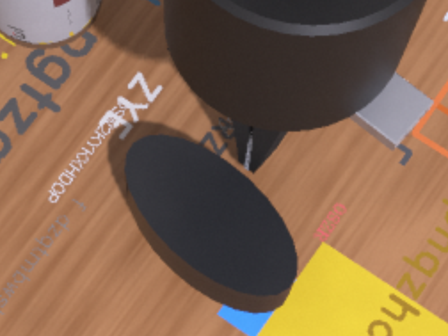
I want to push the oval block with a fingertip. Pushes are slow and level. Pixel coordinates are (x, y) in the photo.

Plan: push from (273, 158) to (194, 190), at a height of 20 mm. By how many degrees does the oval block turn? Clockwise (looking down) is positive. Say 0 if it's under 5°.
-26
